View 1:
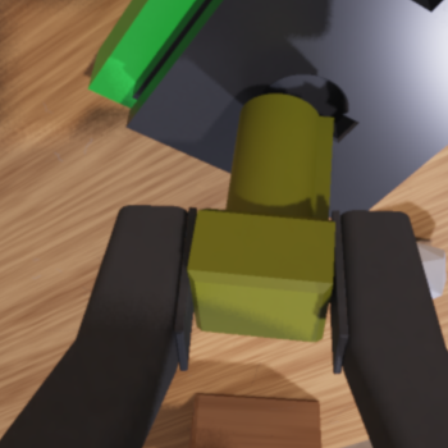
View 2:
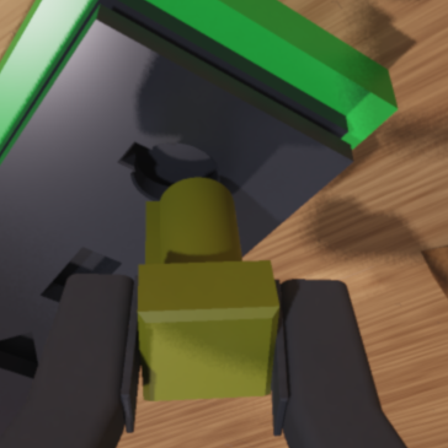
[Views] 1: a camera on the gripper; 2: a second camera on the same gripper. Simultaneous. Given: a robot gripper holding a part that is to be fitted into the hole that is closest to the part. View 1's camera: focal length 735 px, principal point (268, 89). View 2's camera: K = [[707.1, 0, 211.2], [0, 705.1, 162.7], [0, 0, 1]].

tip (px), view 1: (280, 117)
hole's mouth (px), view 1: (302, 109)
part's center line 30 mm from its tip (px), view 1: (260, 296)
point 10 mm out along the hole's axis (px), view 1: (304, 153)
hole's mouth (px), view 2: (175, 176)
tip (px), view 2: (196, 206)
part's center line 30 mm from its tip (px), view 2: (207, 346)
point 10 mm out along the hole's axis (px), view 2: (171, 220)
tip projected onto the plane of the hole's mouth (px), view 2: (197, 186)
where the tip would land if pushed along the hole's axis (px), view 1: (279, 98)
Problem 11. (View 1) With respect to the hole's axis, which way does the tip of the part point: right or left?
right
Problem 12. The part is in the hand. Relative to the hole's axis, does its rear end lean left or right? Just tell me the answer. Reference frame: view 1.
left
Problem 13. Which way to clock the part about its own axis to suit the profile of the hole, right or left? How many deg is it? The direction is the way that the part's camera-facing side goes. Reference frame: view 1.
right, 32.8°
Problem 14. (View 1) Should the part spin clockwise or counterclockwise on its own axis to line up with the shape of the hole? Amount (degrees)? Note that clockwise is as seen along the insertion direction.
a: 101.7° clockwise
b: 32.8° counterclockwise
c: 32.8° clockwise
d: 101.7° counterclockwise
c
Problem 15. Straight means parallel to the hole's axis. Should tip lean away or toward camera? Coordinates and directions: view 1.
away
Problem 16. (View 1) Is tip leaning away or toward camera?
toward
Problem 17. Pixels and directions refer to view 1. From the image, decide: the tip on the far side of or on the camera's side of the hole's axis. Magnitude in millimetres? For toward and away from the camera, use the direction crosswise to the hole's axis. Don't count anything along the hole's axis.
camera's side, 2.7 mm
